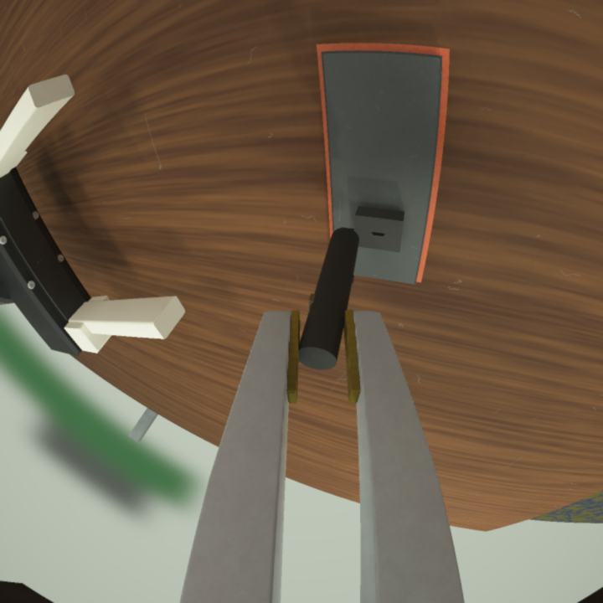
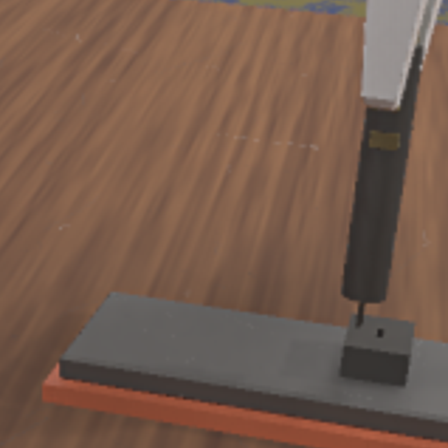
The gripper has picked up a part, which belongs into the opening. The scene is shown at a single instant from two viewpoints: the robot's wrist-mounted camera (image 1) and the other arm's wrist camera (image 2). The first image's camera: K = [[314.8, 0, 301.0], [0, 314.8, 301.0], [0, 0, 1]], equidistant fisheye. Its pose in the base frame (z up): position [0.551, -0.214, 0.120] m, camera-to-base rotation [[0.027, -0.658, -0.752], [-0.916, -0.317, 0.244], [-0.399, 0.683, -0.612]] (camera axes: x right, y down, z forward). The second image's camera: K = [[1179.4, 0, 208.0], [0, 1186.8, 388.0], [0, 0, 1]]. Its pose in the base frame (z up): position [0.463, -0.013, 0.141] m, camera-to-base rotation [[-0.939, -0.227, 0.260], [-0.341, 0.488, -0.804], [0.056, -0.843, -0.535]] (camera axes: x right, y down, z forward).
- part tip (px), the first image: (347, 229)
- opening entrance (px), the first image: (378, 234)
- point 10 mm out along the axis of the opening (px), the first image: (373, 252)
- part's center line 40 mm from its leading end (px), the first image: (323, 328)
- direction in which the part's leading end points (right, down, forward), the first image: [0.23, -0.71, 0.67]
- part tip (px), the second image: (359, 324)
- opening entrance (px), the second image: (380, 333)
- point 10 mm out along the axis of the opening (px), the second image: (388, 283)
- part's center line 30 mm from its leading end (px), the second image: (383, 155)
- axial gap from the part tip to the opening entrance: 5.0 mm
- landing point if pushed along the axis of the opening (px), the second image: (355, 350)
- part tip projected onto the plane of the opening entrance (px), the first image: (350, 221)
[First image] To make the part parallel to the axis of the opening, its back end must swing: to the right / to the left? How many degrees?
left, 5°
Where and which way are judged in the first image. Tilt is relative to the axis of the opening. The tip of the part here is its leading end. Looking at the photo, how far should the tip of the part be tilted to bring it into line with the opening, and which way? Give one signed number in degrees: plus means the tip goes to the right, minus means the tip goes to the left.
5°
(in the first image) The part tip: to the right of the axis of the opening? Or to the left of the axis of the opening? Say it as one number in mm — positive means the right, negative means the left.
-9.8
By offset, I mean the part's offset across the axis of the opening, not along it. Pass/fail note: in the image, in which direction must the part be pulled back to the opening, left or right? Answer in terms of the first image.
Right
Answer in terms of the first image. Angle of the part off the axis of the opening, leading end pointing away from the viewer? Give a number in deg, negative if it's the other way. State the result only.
1
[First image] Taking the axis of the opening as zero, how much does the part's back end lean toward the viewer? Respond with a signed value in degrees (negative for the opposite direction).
1
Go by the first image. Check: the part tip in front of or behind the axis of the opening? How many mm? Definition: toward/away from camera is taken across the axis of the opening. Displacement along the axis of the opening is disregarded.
in front, 1.6 mm
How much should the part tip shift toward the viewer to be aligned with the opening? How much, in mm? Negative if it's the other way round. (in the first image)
-1.6
